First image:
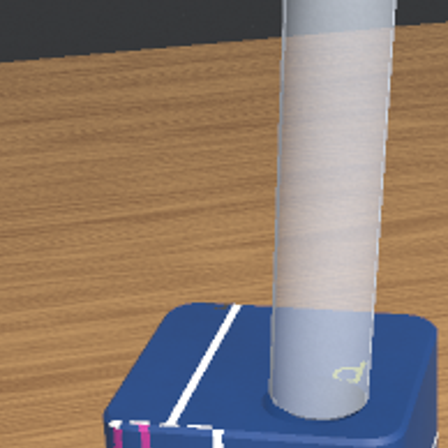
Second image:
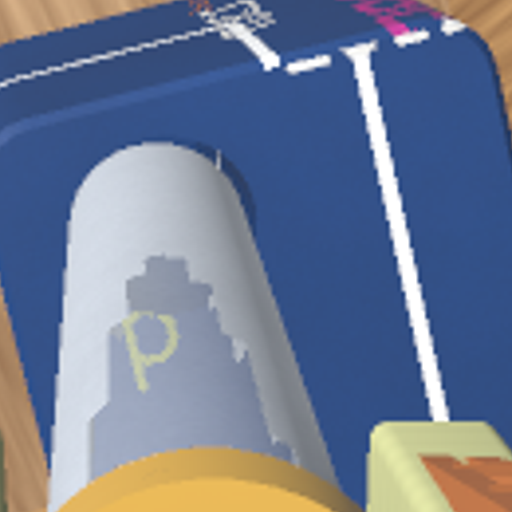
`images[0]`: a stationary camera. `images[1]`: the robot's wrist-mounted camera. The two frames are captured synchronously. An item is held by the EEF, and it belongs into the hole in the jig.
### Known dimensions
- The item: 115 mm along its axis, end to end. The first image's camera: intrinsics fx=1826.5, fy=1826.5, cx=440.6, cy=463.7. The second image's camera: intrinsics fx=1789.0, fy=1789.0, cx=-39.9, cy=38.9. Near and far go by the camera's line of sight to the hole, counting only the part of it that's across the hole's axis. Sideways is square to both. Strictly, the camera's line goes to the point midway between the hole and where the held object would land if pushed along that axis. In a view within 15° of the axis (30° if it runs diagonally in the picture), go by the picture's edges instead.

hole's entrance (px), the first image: [314, 400]
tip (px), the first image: [318, 396]
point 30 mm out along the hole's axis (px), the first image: [309, 271]
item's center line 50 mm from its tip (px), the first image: [330, 183]
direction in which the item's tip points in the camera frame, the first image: [-0.08, 0.84, 0.54]
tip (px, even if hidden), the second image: [156, 227]
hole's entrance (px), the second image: [165, 226]
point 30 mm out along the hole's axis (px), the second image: [202, 300]
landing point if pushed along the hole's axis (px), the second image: [155, 224]
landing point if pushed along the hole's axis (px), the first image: [318, 401]
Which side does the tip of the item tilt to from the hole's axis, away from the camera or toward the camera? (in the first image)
away
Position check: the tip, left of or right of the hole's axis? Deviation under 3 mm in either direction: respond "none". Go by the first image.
none
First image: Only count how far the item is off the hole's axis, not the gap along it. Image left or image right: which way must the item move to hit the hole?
Image left
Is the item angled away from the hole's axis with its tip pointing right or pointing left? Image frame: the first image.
left
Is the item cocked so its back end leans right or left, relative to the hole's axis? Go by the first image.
right
